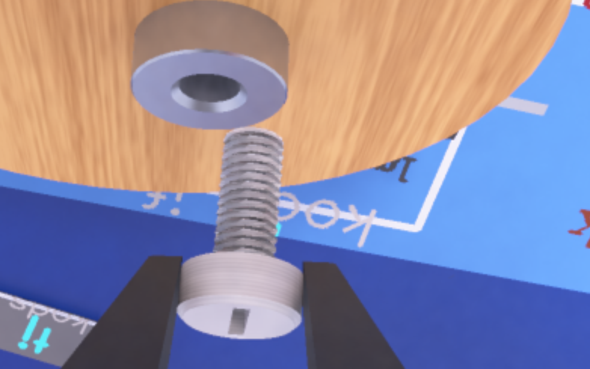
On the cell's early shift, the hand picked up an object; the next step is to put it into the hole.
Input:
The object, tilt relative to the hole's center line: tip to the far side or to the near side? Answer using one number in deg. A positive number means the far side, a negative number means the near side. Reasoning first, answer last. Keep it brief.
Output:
If it were straight, the object would be seen about 62° from end-on
It's seen about 63° from end-on
Its back end leans 63 - 62 = 1° to the far side, so its tip points to the near side
Final answer: -1
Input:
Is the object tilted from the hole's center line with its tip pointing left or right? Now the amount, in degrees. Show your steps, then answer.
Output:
Tip at (254, 140)
30 mm back along its center line: (239, 315)
If it were straight, that would be at (247, 315)
The difference has a component of 8.1 px left
At about 6.57 px/mm, that's 8.1 / 6.57 = 1.2 mm
Its back end leans asin(1.2 / 30) = 2° that way, so its tip points right
Final answer: 2 deg right
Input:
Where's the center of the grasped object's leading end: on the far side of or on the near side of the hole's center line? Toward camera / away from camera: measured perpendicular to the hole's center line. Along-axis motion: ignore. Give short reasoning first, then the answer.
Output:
Tip at (254, 140), hole at (209, 93)
Gap along the axis ≈ 10.8 mm
Pushed straight in, it lands at (256, 82)
Its miss has a component of 13.9 px to the near side
Scale that way ≈ 3.02 px/mm
Offset = 13.9 / 3.02 = 4.6 mm
Final answer: near side
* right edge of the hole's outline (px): (239, 95)
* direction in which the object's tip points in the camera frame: [0.07, -0.93, 0.37]
